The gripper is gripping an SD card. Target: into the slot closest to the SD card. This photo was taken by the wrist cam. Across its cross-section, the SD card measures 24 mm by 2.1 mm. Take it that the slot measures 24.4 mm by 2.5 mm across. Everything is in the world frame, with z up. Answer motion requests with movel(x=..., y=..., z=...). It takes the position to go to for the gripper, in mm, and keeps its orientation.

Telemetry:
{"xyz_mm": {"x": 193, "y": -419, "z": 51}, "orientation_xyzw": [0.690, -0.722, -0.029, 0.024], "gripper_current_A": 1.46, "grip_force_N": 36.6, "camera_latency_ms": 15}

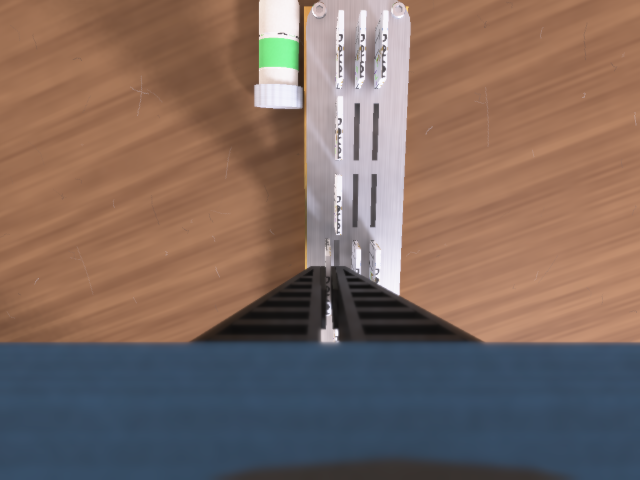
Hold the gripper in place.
movel(x=193, y=-419, z=51)
